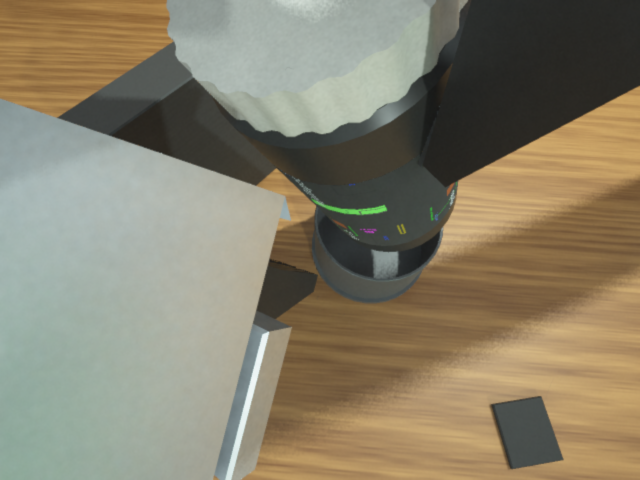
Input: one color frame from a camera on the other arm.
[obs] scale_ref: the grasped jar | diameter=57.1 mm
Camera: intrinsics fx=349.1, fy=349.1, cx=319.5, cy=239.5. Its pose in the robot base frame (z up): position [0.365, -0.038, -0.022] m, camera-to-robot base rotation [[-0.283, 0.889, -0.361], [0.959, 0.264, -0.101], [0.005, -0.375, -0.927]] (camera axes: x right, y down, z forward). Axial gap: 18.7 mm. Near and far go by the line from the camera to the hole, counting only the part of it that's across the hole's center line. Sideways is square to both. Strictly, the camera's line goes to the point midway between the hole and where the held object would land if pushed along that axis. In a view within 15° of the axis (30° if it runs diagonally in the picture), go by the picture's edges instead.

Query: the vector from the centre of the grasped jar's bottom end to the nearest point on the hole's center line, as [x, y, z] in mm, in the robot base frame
[5.0, -1.8, 0.0]
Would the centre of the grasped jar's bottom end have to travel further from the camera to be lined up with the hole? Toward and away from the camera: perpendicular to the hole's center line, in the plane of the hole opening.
No
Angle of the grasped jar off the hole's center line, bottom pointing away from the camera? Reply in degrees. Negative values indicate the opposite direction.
14.8
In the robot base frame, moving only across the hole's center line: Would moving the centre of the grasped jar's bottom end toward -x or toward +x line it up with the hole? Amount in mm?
5.0 mm +x
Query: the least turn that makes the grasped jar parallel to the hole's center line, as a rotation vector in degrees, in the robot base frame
[-16, -13, 0]
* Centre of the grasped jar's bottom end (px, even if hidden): x=391, y=193
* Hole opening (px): x=378, y=218
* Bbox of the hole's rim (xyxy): [317, 166, 441, 278]
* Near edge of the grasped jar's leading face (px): x=375, y=246
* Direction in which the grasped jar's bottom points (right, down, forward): [0.32, 0.23, 0.92]
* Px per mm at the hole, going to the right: 2.0
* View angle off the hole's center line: 27.2°
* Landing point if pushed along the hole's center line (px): x=384, y=211
